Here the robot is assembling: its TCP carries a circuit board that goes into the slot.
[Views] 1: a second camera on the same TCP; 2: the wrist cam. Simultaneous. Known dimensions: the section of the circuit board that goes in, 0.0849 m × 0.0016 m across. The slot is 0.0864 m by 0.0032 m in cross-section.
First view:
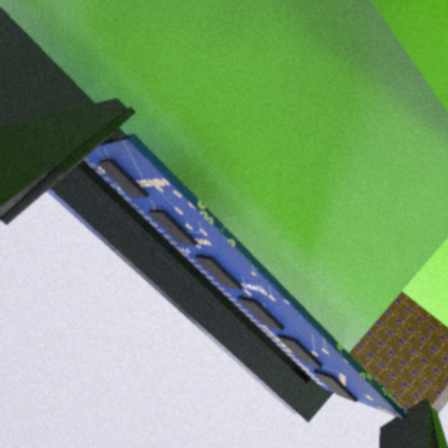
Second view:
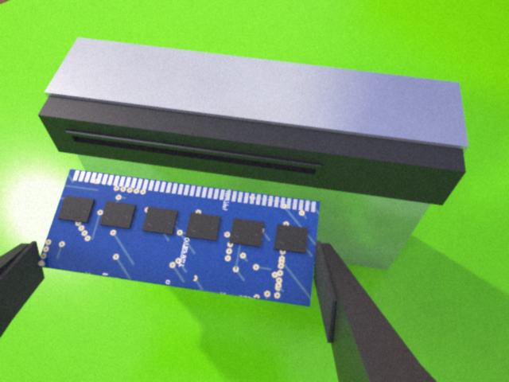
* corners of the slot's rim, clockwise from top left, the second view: [72, 135], [314, 168], [313, 174], [75, 141]
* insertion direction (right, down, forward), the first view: [-0.52, -0.12, 0.85]
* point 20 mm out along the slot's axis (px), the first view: [232, 301]
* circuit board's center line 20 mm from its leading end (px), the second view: [180, 242]
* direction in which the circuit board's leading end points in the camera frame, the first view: [-0.63, 0.03, 0.78]
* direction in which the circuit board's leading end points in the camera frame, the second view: [0.15, -0.91, 0.38]
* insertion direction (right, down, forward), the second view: [0.16, -0.82, 0.55]
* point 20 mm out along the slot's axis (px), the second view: [176, 202]
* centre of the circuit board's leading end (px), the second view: [192, 185]
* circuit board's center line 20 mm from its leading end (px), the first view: [255, 289]

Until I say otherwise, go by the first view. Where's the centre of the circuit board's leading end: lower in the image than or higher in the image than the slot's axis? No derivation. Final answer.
higher

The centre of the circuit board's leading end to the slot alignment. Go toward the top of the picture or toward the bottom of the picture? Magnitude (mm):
down, 3 mm
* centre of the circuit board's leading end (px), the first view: [215, 280]
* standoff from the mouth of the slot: 12 mm
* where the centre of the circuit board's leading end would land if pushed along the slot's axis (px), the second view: [201, 157]
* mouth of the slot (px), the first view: [207, 280]

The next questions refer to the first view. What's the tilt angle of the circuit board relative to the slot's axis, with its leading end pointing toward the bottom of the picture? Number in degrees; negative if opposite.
7.7

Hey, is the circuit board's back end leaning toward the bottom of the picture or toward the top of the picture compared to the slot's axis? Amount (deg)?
up, 7.7 degrees
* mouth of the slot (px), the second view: [191, 154]

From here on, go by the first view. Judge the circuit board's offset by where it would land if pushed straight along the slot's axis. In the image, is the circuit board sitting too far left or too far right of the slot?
Left

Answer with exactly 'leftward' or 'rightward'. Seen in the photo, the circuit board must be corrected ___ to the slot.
rightward

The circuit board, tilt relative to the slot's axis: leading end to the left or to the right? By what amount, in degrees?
left, 7.9 degrees

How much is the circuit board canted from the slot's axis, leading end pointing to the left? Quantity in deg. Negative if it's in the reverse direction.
7.9
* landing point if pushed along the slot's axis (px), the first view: [200, 269]
